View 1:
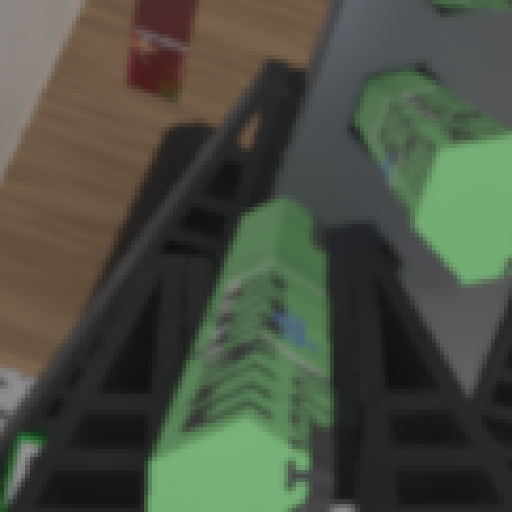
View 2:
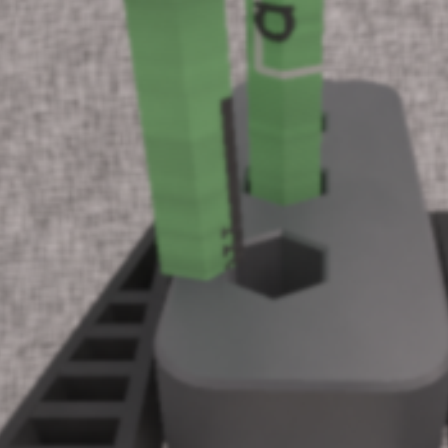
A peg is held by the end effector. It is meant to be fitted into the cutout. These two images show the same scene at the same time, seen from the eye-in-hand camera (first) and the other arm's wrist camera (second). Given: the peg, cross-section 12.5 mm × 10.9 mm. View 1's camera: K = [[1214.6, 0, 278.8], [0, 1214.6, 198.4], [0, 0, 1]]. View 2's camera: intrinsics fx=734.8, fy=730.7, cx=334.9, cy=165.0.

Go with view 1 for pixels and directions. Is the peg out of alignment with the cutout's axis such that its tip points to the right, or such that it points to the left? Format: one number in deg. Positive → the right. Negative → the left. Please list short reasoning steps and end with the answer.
Tip at [282, 241]
50 mm back along its center line: [268, 332]
If it were straight, that would be at [282, 347]
The difference has a component of 14.3 px to the left
At about 10.43 px/mm, that's 14.3 / 10.43 = 1.4 mm
Its rear end leans asin(1.4 / 50) = 2° that way, so its tip points to the right
Answer: 2
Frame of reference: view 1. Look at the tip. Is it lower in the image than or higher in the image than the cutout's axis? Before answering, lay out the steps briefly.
Tip at [282, 241], cutout at [351, 271]
Gap along the axis ≈ 0.4 mm
Pushed straight in, it lands at [282, 240]
Its miss has a component of 30.9 px toward the top of the picture
Scale that way ≈ 7.13 px/mm
Offset = 30.9 / 7.13 = 4.3 mm
Answer: Higher
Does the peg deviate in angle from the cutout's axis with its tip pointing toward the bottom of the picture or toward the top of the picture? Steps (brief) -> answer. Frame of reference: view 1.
Tip at [282, 241]
50 mm back along its center line: [268, 332]
If it were straight, that would be at [282, 347]
The difference has a component of 14.7 px toward the top of the picture
At about 10.08 px/mm, that's 14.7 / 10.08 = 1.5 mm
Its rear end leans asin(1.5 / 50) = 2° that way, so its tip points toward the bottom of the picture
Answer: Down
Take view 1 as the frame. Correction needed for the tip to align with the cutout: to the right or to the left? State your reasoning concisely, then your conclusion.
Tip at [282, 241], cutout at [351, 271]
Gap along the axis ≈ 0.4 mm
Pushed straight in, it lands at [282, 240]
Its miss has a component of 69.3 px to the left
Scale that way ≈ 7.29 px/mm
Offset = 69.3 / 7.29 = 9.5 mm
Answer: Right
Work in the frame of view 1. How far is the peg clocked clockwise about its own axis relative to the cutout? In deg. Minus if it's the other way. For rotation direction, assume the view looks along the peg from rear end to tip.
-14
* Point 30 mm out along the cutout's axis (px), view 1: [366, 331]
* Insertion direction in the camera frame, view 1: [0.00, -0.17, 0.99]
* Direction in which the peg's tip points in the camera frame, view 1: [0.03, -0.14, 0.99]
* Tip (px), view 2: [201, 253]
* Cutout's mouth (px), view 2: [277, 262]
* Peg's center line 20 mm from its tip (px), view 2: [187, 119]
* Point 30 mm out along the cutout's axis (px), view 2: [275, 52]
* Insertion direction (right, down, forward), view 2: [-0.03, 0.87, 0.49]
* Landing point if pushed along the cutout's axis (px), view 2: [201, 255]
